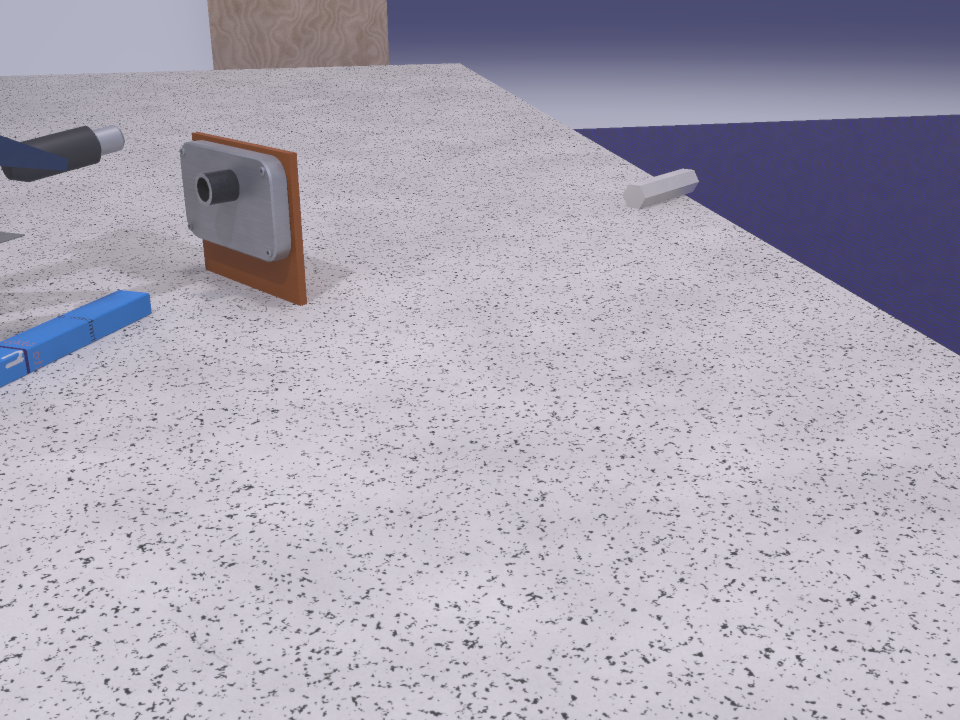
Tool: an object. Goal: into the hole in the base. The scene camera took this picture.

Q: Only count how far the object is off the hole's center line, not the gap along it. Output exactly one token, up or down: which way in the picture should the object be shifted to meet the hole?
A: down
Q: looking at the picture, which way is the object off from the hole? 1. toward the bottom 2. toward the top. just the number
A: 2
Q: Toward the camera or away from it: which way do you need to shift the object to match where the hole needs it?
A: Away
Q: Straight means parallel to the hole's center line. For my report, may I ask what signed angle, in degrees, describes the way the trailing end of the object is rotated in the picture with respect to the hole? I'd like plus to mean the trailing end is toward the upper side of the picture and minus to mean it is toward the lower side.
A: -7°
